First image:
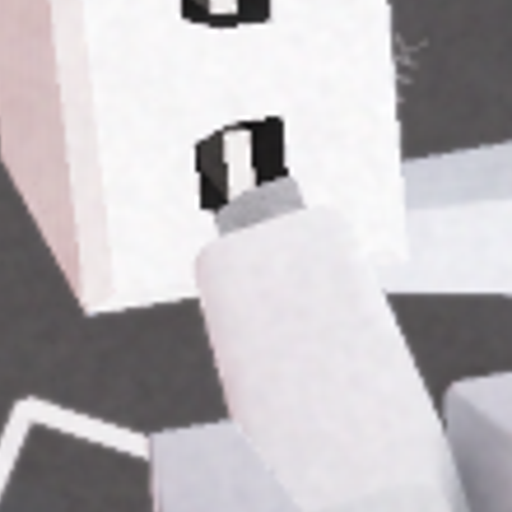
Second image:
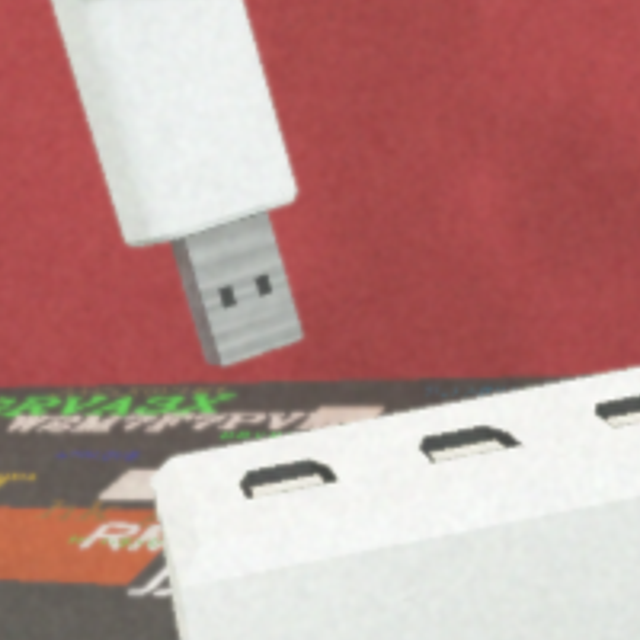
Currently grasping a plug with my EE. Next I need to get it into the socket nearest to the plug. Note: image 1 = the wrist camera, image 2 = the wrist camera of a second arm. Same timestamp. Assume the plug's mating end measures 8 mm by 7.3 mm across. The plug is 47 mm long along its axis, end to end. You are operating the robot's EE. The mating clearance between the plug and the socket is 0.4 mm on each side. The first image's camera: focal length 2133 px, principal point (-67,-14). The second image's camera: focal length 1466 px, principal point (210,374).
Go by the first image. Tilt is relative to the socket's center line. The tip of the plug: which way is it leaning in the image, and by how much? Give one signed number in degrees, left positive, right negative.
-6°

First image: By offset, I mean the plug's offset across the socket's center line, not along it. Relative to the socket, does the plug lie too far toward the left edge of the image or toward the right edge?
It lies too far toward the left edge.

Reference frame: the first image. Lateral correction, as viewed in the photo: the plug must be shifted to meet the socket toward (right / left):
Right

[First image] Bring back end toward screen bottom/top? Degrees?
Toward screen top, 7°

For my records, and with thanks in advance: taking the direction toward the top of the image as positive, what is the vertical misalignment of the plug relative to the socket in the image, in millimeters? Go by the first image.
-1.5 mm

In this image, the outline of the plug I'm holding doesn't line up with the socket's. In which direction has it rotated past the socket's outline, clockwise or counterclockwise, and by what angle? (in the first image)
Counterclockwise, 14°.

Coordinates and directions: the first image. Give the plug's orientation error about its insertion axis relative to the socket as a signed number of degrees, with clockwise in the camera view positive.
-14°
